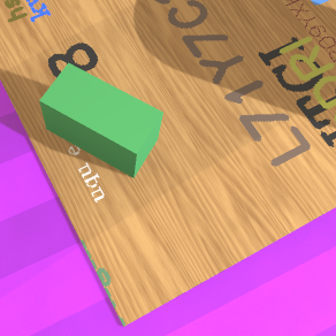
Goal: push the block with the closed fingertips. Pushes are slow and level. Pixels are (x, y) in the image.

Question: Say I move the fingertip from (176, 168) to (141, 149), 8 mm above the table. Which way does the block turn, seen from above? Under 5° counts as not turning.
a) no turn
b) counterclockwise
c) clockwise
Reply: a
